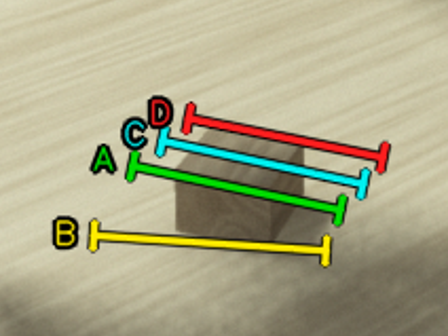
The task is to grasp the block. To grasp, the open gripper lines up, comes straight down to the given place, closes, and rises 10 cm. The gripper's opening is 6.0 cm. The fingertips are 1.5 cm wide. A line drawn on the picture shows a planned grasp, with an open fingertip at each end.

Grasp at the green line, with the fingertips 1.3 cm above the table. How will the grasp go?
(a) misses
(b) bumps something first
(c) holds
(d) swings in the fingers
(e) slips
c
